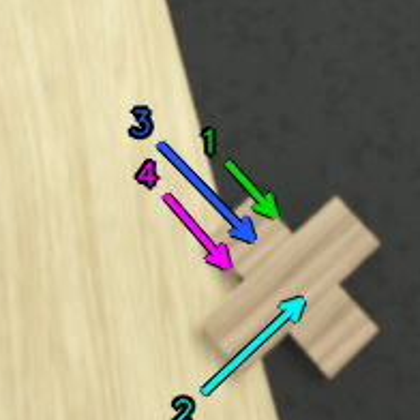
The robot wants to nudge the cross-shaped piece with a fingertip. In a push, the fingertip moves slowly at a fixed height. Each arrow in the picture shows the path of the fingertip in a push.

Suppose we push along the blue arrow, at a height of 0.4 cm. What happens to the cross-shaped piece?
It slides along with almost no turn.
